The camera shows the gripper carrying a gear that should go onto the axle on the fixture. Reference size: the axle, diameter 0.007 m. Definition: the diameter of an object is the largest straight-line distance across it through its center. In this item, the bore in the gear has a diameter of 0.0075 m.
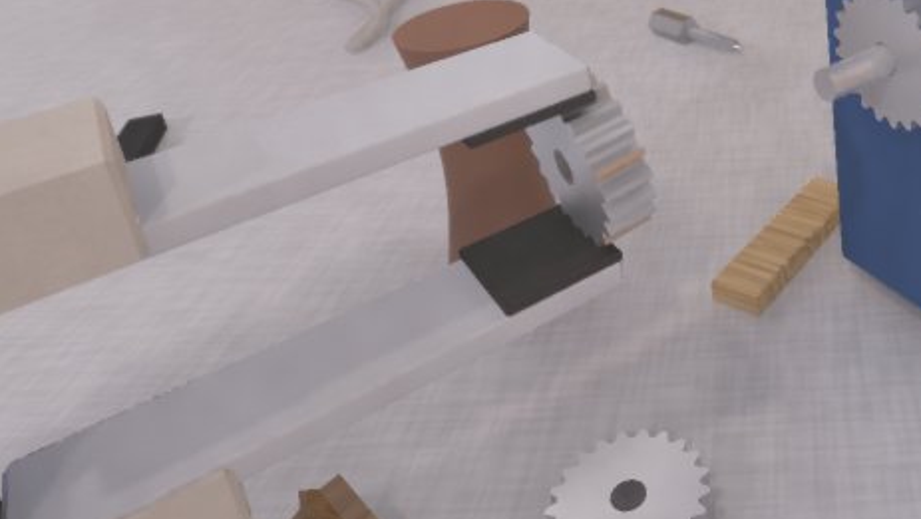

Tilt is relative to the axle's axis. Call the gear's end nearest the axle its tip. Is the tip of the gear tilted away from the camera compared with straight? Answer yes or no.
no
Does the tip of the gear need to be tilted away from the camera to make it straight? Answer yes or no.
yes
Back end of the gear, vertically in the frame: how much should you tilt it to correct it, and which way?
4.1°, up
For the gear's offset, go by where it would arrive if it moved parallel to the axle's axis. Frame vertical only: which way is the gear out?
Toward the top
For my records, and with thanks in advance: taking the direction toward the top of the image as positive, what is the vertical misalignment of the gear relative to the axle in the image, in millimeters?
+6.5 mm
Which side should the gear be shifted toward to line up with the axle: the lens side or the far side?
the lens side
